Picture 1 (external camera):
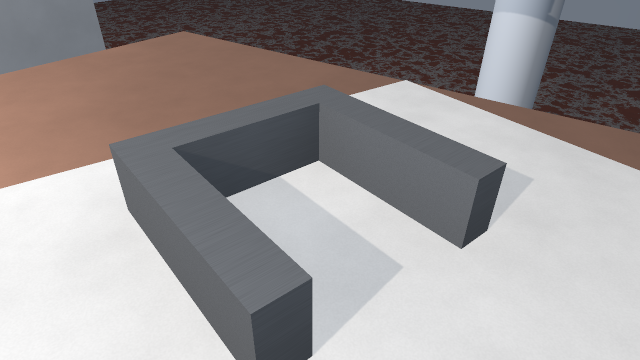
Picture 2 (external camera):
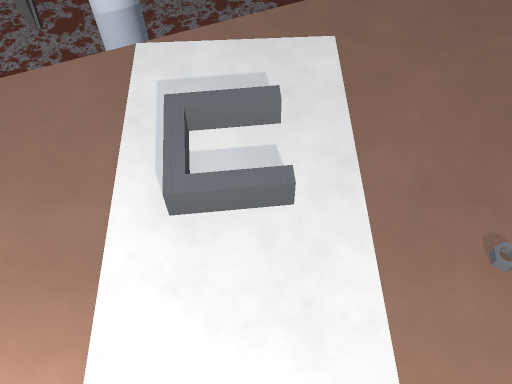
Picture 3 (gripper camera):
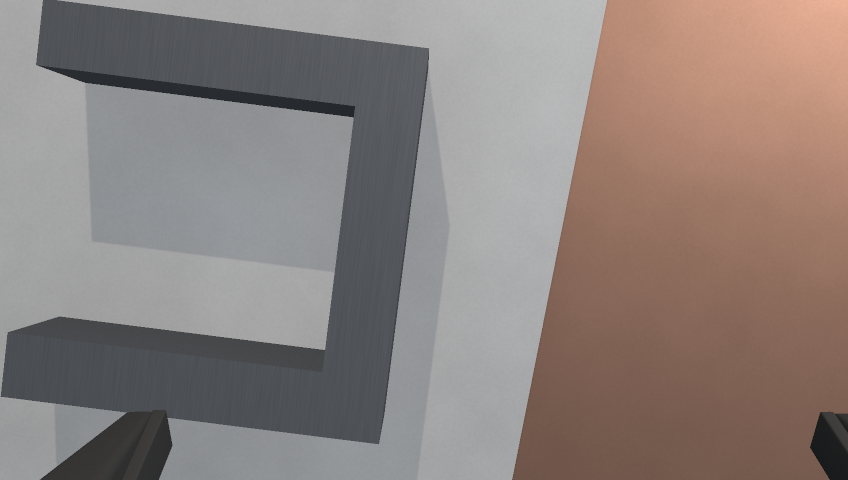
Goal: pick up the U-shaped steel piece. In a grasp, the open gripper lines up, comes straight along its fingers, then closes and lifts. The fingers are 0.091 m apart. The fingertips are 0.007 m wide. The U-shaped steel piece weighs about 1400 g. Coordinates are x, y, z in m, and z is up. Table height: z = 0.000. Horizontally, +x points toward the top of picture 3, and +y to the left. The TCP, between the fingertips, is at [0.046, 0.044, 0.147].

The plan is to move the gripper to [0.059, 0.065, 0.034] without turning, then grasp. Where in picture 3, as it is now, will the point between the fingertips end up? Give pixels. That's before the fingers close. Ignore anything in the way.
[382, 271]

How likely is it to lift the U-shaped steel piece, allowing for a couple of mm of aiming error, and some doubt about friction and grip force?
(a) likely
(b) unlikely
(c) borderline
b
